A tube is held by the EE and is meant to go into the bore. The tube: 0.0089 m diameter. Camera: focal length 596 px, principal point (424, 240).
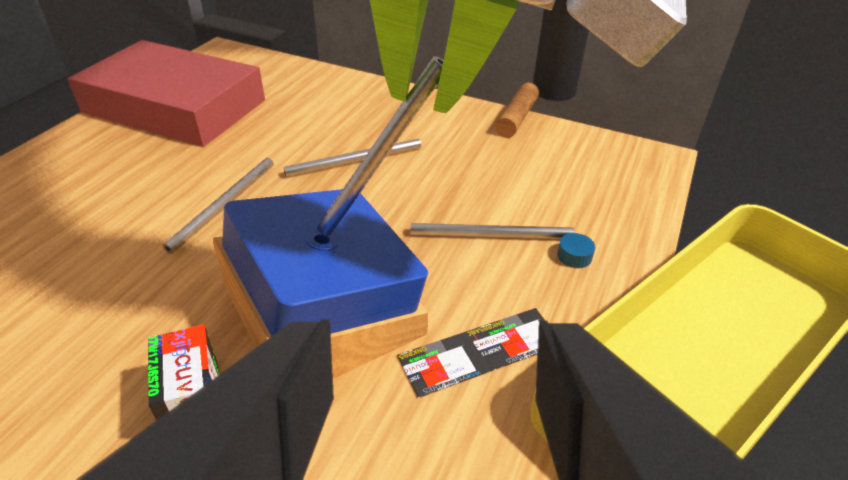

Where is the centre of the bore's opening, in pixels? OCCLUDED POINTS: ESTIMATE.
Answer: (322, 239)
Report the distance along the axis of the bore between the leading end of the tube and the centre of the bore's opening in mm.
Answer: 4.6 mm
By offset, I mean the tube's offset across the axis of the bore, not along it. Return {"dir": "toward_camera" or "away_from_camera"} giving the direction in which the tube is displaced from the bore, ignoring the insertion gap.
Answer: {"dir": "away_from_camera"}
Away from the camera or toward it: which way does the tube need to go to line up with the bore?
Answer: toward
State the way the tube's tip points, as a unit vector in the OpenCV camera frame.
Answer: [-0.55, 0.65, 0.53]
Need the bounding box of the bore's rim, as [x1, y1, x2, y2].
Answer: [313, 234, 330, 244]
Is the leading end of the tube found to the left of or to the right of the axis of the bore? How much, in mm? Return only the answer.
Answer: 0.4 mm right
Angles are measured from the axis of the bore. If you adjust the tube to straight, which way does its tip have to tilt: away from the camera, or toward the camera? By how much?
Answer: Toward the camera, 6 degrees
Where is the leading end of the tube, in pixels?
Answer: (324, 230)
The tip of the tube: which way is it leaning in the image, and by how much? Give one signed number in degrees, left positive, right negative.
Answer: 20°
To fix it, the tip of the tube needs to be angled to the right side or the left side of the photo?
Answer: It needs to be angled to the right side.
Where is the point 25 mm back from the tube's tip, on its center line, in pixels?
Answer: (345, 199)
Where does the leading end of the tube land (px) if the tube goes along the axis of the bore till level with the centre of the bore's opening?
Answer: (323, 236)
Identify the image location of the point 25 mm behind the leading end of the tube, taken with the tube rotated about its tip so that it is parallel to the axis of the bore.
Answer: (330, 192)
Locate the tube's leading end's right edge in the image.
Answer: (331, 233)
